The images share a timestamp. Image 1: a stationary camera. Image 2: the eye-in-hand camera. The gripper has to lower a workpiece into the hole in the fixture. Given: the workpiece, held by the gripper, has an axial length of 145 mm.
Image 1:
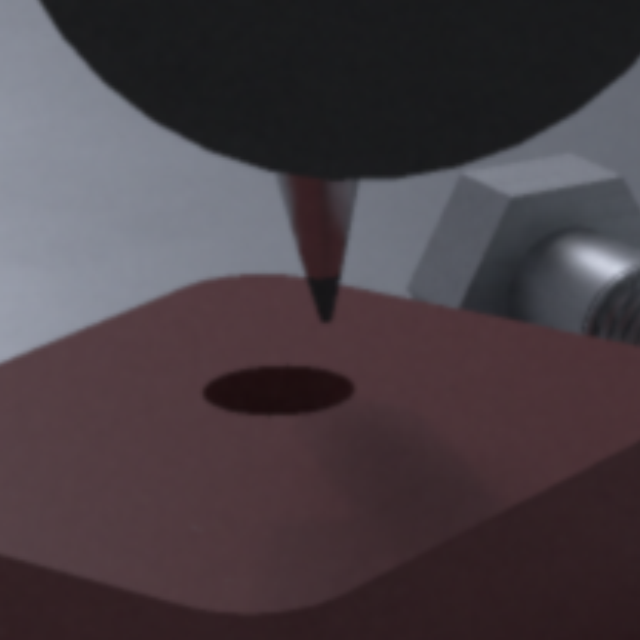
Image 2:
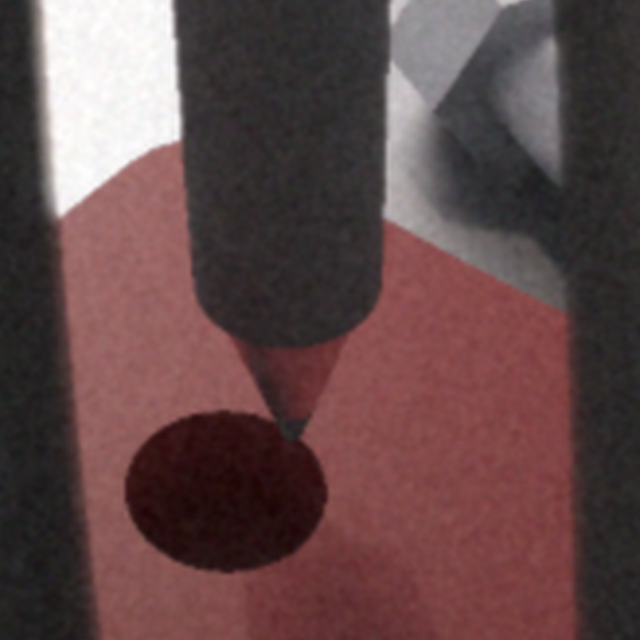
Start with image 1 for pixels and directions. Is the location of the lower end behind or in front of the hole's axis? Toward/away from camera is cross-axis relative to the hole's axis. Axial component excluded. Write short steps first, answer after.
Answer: Image 1: lower end at (326, 321), hole at (278, 390)
Image 2: lower end at (292, 435), hole at (225, 489)
Let g be the gap along the axis, d the offset away from image 1's camera, and s the offset to the right in image 1
s ≈ 6.1 mm
In image 1 it looks 8.4 mm out along the axis: 0.94 g + 0.33 d = 8.4
In image 2 it looks 5.3 mm out along the axis: 0.47 g + 0.88 d - 0.04 s = 5.3
Solving: g = 8.3 mm, d = 1.9 mm
Answer: behind

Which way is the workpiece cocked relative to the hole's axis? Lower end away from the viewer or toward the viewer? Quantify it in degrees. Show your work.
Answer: If it were straight, the workpiece would be seen about 72° from end-on
It's seen about 76° from end-on
Its back end leans 76 - 72 = 4° away from the viewer, so its lower end points toward the viewer
Answer: 4° toward

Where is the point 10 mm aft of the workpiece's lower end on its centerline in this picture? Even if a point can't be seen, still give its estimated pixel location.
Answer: (321, 242)

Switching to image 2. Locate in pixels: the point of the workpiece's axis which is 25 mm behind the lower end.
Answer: (287, 273)

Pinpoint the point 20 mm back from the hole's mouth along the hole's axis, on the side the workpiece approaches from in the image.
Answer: (223, 387)

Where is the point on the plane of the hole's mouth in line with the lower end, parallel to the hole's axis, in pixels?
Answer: (290, 475)

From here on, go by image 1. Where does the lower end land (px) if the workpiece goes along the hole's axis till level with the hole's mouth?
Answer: (327, 384)
